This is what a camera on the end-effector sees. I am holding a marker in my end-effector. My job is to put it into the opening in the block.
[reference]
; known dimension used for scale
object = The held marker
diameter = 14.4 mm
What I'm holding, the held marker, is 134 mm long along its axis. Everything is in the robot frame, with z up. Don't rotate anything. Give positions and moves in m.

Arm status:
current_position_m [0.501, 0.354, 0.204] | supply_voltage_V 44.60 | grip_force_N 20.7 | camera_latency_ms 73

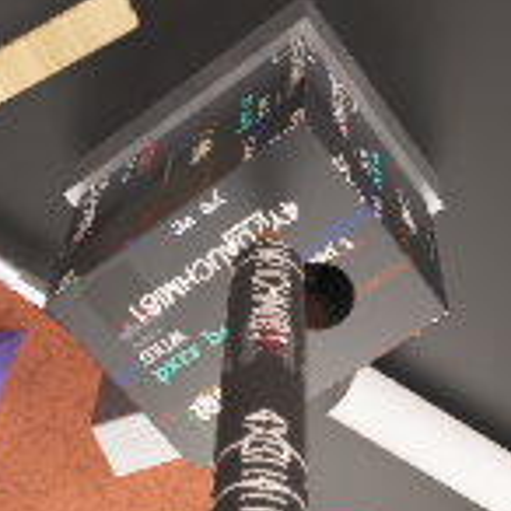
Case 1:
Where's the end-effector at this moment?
[0.501, 0.354, 0.204]
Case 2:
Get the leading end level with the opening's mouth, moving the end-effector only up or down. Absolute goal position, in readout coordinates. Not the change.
[0.501, 0.354, 0.204]
